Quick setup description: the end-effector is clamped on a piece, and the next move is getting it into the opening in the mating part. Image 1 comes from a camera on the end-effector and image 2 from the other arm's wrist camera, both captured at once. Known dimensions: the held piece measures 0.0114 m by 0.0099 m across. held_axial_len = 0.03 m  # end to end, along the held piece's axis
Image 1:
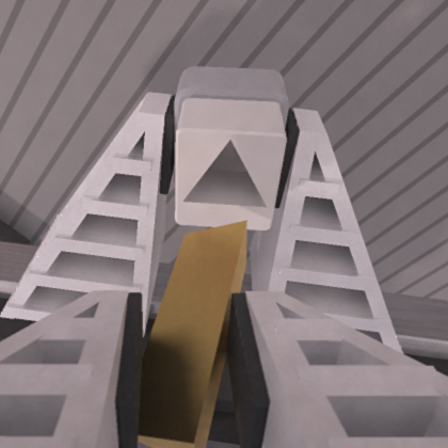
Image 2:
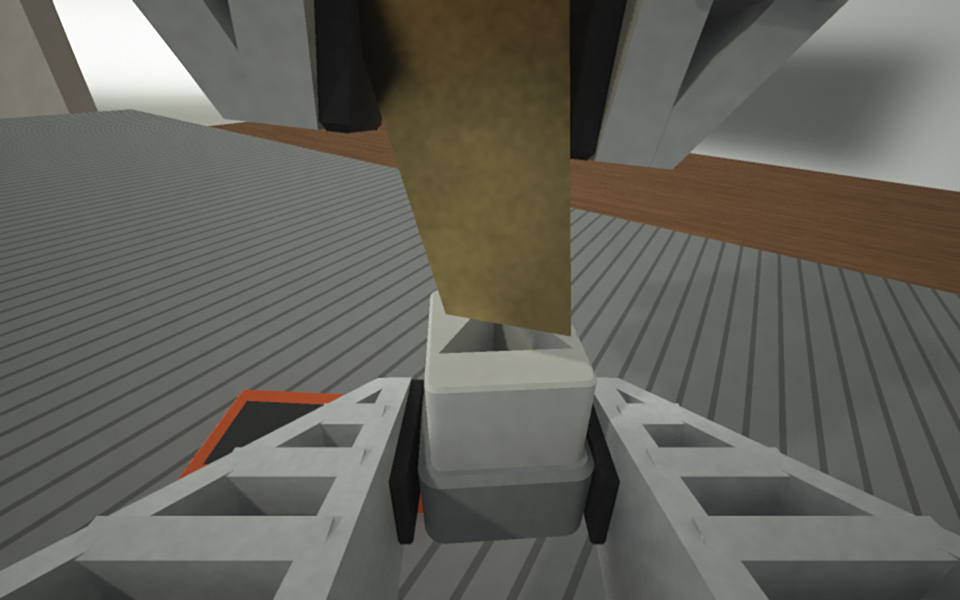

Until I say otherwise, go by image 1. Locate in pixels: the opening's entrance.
(226, 184)

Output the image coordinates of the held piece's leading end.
(225, 240)

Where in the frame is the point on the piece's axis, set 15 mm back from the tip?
(202, 327)

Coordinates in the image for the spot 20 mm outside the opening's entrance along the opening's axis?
(224, 272)

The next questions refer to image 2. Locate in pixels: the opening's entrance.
(502, 328)

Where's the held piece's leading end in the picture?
(516, 298)

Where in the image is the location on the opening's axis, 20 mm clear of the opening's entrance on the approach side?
(509, 139)

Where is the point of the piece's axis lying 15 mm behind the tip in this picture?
(493, 137)

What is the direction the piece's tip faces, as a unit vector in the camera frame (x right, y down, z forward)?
[0.16, 0.70, 0.70]

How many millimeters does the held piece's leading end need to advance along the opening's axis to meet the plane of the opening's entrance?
7.3 mm

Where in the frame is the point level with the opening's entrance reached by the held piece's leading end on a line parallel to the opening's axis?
(512, 360)

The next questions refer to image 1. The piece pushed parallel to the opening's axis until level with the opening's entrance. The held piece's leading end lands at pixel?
(226, 212)

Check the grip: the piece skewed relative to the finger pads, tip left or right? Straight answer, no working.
Right

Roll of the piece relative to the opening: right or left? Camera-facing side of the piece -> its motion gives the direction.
Right

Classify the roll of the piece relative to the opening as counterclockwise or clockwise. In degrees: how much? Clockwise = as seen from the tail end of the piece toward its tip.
26° clockwise

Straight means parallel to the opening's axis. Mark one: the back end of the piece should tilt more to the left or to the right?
right

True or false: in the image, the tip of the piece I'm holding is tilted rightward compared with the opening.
True

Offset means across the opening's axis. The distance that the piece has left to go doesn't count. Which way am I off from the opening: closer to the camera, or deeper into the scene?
Deeper into the scene.

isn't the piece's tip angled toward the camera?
yes

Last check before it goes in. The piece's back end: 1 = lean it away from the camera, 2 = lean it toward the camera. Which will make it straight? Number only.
2
